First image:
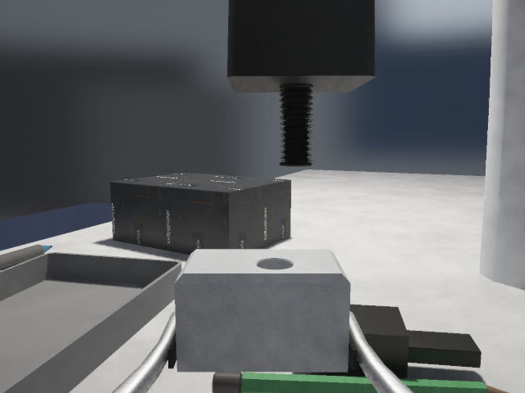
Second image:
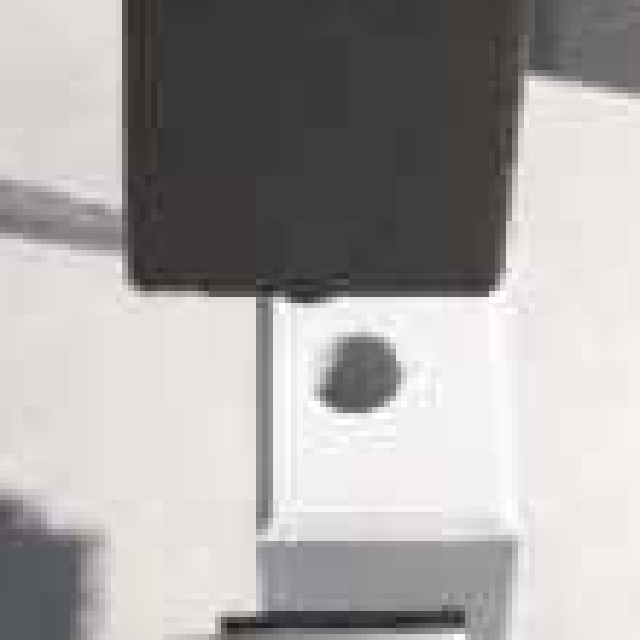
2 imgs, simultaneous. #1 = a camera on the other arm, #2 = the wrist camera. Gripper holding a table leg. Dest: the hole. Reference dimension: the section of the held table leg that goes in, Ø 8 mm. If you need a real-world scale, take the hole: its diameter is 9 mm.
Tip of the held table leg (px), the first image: [295, 165]
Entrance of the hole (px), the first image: [274, 263]
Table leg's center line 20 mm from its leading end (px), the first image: [296, 76]
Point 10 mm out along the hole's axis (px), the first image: [275, 224]
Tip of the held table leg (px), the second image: [307, 268]
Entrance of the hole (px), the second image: [353, 371]
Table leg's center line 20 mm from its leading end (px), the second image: [314, 128]
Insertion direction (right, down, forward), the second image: [0.00, 0.58, 0.82]
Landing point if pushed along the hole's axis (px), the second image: [310, 414]
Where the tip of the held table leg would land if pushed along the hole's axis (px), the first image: [294, 268]
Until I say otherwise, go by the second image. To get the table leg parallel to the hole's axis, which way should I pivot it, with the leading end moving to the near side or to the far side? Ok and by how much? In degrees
0°
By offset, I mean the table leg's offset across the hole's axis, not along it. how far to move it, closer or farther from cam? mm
farther, 4.6 mm
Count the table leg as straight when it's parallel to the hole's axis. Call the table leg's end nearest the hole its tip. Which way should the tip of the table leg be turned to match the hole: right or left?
Right
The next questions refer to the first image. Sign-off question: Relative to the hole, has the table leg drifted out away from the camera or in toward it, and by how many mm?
In toward the camera, 3.9 mm
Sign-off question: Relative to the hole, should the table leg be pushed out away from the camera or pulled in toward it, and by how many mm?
Out away from the camera, 3.9 mm
